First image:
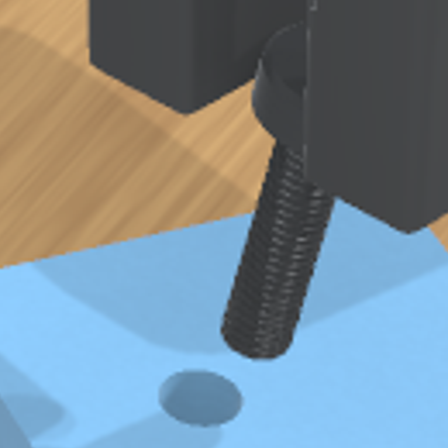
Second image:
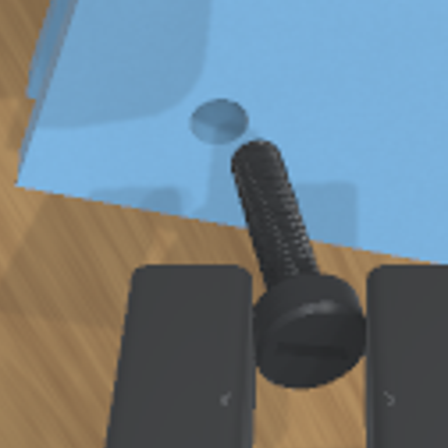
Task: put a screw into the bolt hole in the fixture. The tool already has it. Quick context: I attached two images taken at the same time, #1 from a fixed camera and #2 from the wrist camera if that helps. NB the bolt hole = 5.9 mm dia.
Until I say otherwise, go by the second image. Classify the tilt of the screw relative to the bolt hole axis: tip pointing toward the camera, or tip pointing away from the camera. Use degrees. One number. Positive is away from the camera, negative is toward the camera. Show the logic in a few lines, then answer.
If it were straight, the screw would be seen about 42° from end-on
It's seen about 41° from end-on
Its back end leans 42 - 41 = 1° toward the camera, so its tip points away from the camera
Answer: 1
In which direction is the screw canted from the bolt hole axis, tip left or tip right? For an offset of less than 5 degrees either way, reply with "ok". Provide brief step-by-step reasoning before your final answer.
Tip at [255, 158]
20 mm back along its center line: [303, 314]
If it were straight, that would be at [273, 322]
The difference has a component of 30.3 px right
At about 12.22 px/mm, that's 30.3 / 12.22 = 2.5 mm
Its back end leans asin(2.5 / 20) = 7° that way, so its tip points left
Answer: left
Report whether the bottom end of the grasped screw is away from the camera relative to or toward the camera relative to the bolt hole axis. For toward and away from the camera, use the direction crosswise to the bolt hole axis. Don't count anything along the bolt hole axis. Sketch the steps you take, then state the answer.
The second image: tip at [255, 158], bolt hole at [219, 122]
The first image: tip at [255, 336], bolt hole at [200, 398]
Let g be the gap along the axis, d the offset away from the second image's camera, and s the offset to the right in the second image
s ≈ 3.1 mm
In the second image it looks 3.8 mm out along the axis: 0.64 g + 0.77 d - 0.01 s = 3.8
In the first image it looks 4.6 mm out along the axis: 0.76 g - 0.52 d - 0.39 s = 4.6
Solving: g = 7.0 mm, d = -0.9 mm
Answer: toward
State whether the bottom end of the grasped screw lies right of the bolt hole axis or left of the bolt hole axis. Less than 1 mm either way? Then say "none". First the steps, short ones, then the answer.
Tip at [255, 158], bolt hole at [219, 122]
Gap along the axis ≈ 7.0 mm
Pushed straight in, it lands at [250, 111]
Its miss has a component of 31.8 px right
Scale that way ≈ 10.11 px/mm
Offset = 31.8 / 10.11 = 3.1 mm
Answer: right
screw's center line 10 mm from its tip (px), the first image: [288, 227]
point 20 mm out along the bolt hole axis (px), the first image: [232, 165]
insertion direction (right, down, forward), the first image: [-0.11, 0.71, 0.70]
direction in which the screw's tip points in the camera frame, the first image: [-0.21, 0.64, 0.74]
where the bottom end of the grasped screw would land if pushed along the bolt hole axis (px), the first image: [243, 414]
